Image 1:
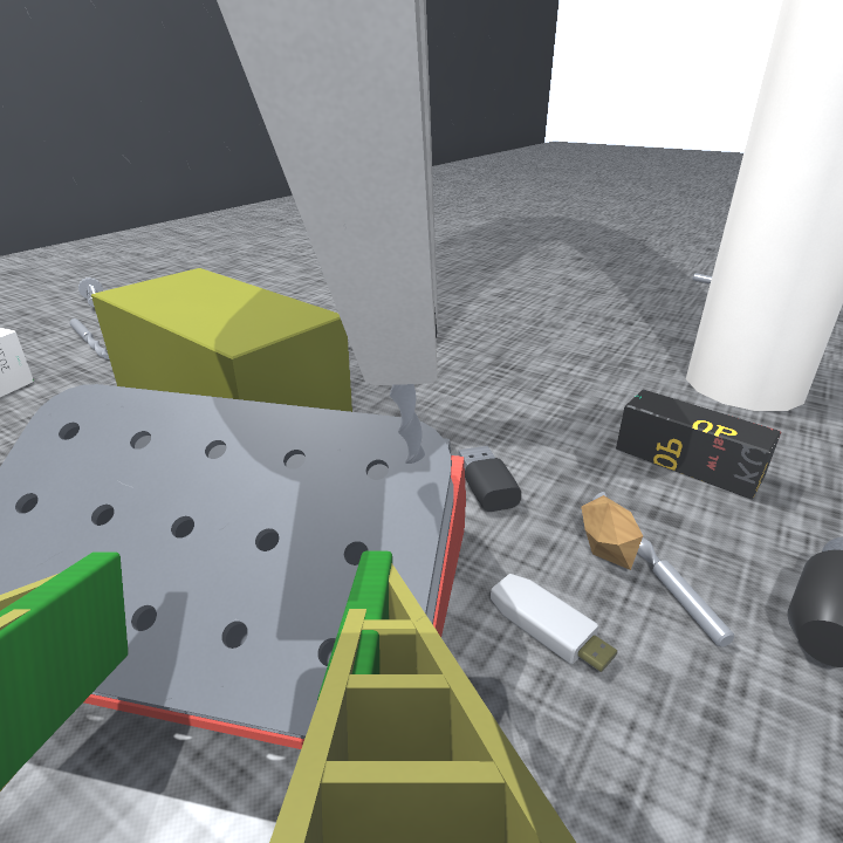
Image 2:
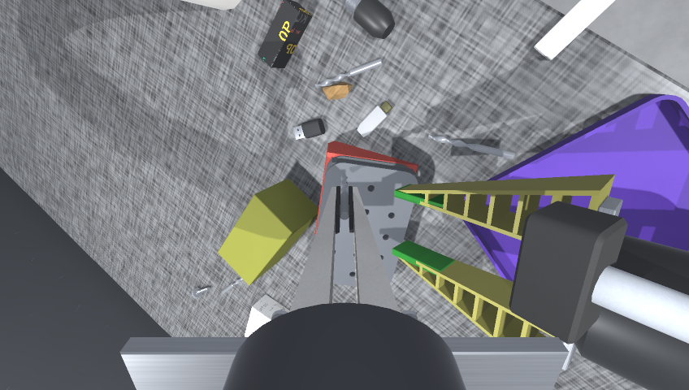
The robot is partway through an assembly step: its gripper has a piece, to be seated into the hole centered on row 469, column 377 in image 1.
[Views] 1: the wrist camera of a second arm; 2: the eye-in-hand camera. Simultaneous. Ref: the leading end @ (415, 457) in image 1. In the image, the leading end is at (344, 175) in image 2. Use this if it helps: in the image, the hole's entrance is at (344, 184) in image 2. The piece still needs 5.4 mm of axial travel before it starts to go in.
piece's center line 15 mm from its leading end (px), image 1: (408, 422)
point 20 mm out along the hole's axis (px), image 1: (363, 426)
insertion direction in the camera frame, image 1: [0.09, 0.54, 0.84]
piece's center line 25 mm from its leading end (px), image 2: (344, 188)
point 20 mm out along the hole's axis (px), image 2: (345, 195)
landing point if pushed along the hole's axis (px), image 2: (344, 173)
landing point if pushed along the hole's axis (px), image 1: (417, 468)
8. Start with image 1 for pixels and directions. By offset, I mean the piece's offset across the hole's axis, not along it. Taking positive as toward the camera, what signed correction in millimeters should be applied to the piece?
-2.5 mm
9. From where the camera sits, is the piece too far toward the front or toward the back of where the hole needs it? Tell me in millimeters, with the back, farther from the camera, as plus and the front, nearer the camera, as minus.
-2.5 mm
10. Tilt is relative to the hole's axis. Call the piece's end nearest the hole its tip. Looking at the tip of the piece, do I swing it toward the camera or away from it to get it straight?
Away
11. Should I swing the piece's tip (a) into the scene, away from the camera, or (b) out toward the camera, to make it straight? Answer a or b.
a
